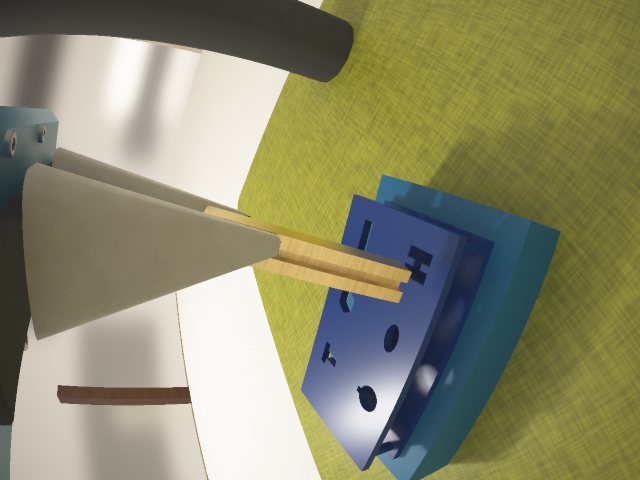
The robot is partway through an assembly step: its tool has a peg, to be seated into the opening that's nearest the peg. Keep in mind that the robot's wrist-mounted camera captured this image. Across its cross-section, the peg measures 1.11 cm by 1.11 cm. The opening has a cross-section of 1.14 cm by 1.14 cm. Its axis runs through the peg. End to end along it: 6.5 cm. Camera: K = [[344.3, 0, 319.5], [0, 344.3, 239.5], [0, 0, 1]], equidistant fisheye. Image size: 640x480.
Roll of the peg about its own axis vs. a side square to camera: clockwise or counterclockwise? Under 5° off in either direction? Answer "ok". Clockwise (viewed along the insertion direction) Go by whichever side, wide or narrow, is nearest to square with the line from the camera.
clockwise
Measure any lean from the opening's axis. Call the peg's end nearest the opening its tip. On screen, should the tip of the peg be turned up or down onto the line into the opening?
up
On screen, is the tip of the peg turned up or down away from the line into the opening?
down
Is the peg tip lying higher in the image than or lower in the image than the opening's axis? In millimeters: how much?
lower, 5.9 mm
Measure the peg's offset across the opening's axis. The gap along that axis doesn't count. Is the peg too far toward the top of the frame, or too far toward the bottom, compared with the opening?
Too far toward the bottom
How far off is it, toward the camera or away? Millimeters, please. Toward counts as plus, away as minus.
+4.3 mm
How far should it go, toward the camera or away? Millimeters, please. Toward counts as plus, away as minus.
-4.3 mm
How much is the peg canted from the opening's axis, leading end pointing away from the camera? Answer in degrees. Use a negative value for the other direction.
-14
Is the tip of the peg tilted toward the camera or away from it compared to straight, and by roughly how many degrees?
Toward the camera, 14°
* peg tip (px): (398, 281)
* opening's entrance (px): (416, 264)
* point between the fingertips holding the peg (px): (260, 231)
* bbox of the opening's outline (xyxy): [403, 245, 431, 285]
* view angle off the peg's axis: 59°
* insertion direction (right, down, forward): [0.85, 0.08, 0.52]
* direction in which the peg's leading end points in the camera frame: [0.92, 0.27, 0.28]
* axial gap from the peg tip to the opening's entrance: 13.7 mm
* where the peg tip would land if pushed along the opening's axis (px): (424, 281)
